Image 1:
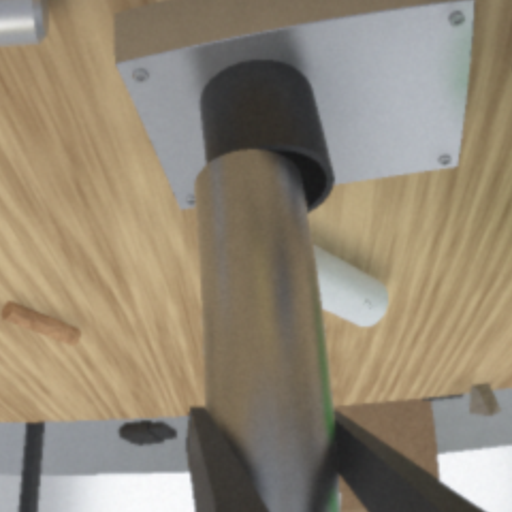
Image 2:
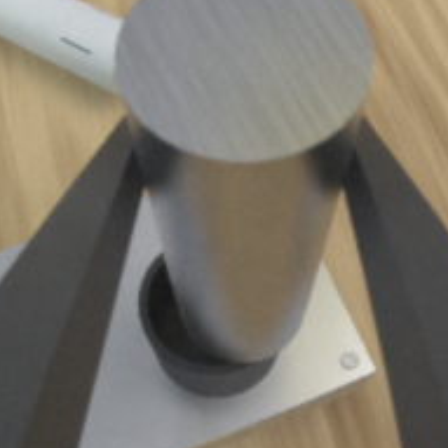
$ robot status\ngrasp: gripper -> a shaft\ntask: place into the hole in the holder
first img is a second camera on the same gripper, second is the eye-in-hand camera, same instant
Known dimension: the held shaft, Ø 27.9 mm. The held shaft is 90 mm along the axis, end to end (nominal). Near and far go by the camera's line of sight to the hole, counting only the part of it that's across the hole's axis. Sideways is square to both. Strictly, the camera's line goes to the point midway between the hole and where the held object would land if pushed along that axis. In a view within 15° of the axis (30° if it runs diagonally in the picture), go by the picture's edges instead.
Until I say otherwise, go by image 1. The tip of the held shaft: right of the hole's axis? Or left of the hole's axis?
left
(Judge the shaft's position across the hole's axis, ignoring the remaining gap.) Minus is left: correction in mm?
6 mm
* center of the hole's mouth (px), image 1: (271,187)
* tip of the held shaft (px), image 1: (247,185)
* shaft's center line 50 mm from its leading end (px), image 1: (266,369)
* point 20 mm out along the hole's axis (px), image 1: (281,253)
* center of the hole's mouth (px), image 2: (212,300)
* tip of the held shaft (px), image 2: (242,301)
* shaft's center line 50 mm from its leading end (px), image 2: (243,205)
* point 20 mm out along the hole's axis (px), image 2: (209,270)
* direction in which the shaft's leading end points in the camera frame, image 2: [0.06, 0.46, 0.88]
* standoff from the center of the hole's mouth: 0 mm
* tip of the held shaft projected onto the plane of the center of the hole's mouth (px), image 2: (242,301)
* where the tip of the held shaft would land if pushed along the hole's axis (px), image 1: (247,184)
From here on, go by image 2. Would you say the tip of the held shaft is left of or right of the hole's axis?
right
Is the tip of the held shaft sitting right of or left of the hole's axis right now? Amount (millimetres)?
right, 7 mm
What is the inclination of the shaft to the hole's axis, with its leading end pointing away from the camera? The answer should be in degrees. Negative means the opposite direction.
0
